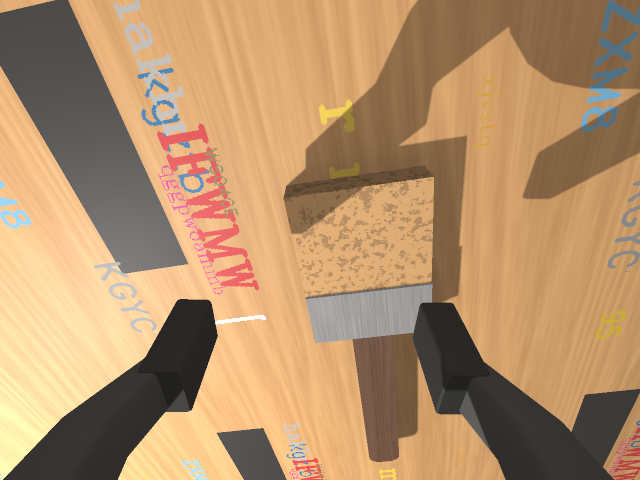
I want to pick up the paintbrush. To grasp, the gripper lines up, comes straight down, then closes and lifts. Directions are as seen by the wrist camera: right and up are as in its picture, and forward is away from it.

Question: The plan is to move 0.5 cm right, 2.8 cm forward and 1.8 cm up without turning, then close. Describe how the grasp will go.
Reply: A finger hits the paintbrush on the way in.

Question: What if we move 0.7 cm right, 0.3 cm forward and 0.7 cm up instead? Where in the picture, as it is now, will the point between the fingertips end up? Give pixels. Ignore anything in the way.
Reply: (337, 296)

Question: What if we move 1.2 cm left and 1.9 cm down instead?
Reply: (279, 378)

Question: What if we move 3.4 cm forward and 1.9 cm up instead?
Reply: (316, 255)
